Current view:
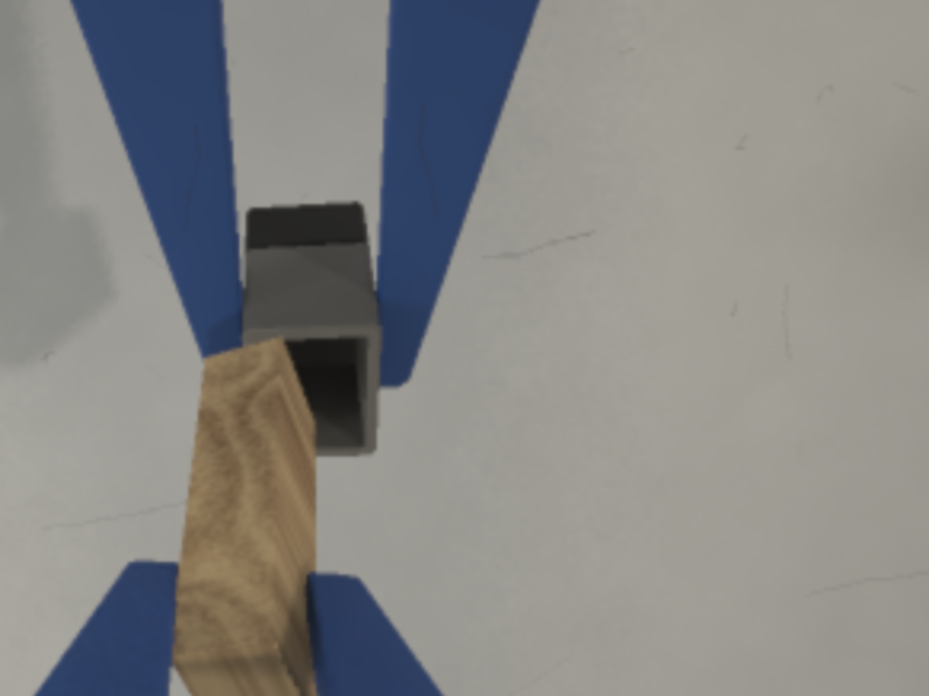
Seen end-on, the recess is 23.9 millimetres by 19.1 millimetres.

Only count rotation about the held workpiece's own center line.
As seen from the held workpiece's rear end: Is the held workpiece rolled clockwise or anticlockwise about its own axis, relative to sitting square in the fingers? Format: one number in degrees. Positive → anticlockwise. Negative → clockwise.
24
